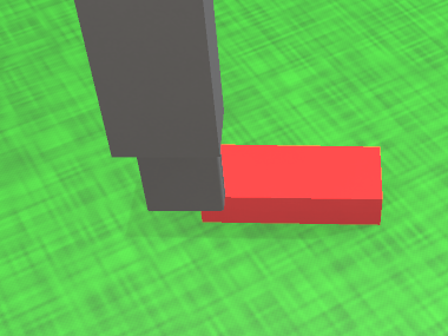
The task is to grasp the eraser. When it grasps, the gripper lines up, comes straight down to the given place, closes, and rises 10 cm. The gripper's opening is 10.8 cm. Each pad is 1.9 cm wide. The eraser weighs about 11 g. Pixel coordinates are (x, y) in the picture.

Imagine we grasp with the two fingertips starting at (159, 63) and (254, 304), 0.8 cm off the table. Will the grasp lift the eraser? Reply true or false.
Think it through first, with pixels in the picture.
Way in: clear.
The fingers overlap it by 0.4 cm from their tips.
Width at the pads: 2.5 cm
Once gripped, the pads press on it about 15° from head-on.
Weight: about 11 g
Center of mass: (292, 184), 2.3 cm horizontally from the middle of where it's gripped
The pads can hold that.
Answer: true
